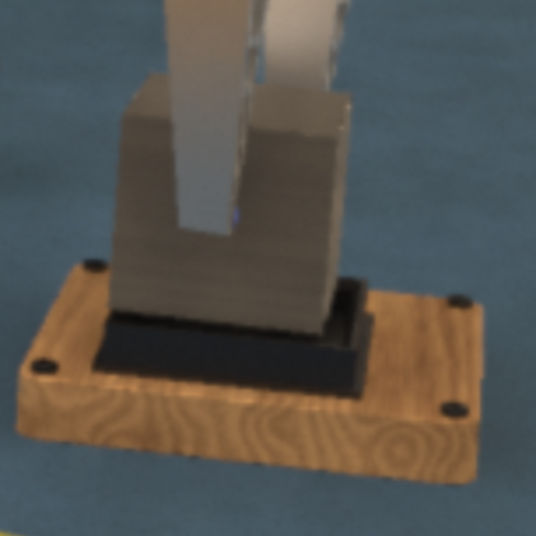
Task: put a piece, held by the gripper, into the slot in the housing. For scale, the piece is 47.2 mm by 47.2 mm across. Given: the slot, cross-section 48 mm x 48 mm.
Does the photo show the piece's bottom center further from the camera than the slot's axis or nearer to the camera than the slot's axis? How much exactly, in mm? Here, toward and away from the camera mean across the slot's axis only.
Can't tell exactly from this view: probably between 0 mm and 12 mm further. A closer look or another angle would help.
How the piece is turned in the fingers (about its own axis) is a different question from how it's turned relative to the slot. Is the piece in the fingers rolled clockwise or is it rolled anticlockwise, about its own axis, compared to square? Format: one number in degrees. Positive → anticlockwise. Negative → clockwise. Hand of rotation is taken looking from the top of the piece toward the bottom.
13
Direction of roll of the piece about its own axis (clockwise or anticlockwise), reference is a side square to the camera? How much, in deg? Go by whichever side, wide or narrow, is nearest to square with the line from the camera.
5° clockwise
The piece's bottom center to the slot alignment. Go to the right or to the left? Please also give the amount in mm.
4 mm right
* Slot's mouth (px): [240, 300]
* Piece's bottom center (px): [225, 293]
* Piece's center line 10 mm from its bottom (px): [228, 249]
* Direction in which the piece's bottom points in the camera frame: [-0.07, 0.99, 0.08]
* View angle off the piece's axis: 74°
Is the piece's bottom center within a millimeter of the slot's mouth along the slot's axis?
Yes
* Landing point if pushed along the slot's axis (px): [225, 296]
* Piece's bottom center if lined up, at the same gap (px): [240, 296]
